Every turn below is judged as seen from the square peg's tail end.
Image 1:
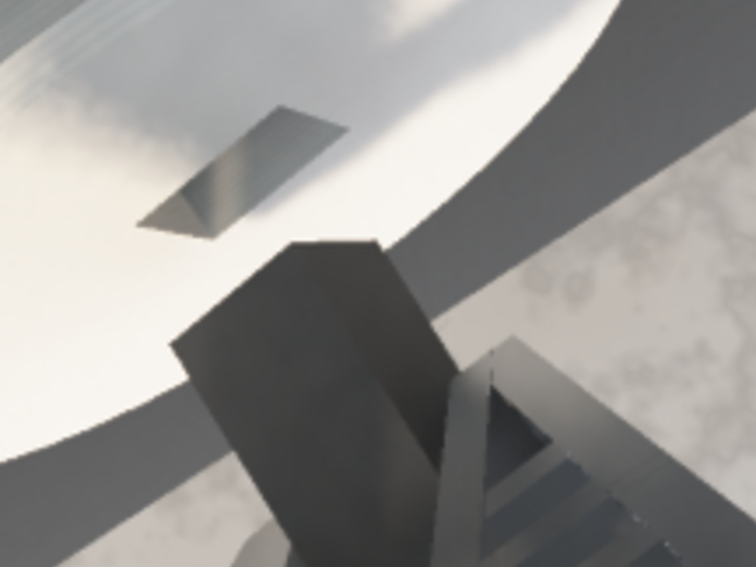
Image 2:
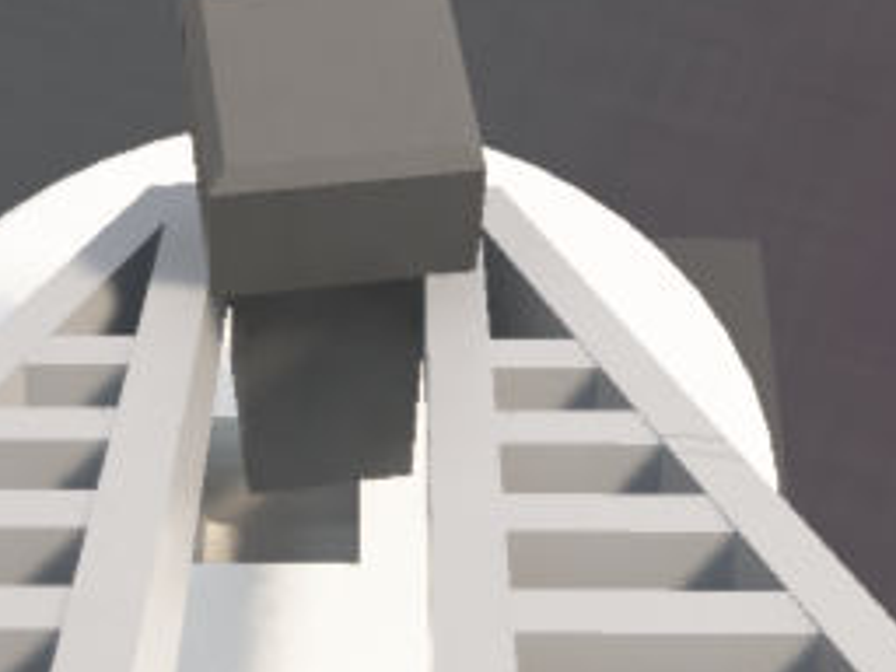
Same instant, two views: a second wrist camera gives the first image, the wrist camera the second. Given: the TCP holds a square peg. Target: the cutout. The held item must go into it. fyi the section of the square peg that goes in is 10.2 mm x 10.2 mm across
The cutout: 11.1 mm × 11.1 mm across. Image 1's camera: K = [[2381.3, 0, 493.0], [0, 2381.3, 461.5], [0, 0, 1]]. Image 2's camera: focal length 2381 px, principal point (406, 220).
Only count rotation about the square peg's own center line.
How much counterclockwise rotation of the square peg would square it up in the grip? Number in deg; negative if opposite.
-9
